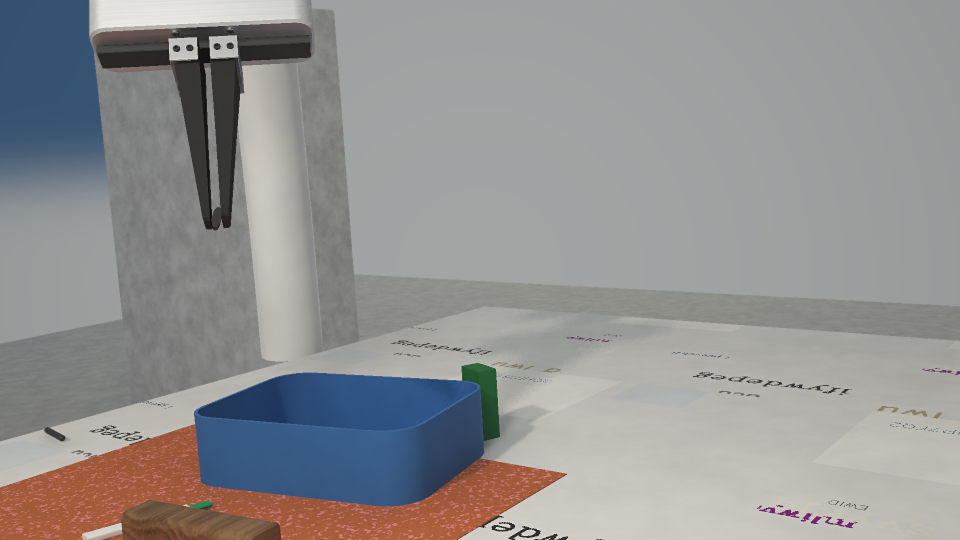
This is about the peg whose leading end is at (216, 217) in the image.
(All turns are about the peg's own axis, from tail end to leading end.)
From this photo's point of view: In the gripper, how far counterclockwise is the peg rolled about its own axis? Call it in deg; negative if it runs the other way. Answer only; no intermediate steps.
-15.6
